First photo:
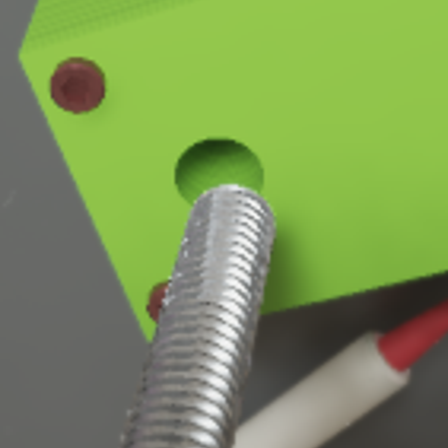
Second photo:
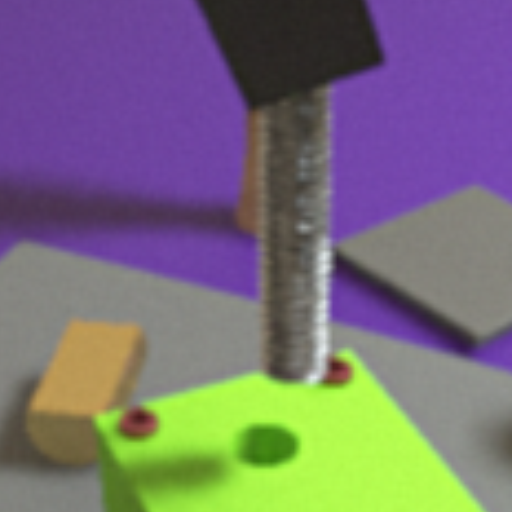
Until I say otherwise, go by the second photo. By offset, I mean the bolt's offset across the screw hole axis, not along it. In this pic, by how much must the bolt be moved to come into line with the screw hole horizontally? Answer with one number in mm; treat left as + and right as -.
+4.0 mm
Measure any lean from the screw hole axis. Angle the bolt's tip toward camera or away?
away
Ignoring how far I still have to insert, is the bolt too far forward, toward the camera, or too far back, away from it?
It's too far forward.
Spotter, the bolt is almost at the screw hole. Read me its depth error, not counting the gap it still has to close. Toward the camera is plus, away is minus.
+1.7 mm
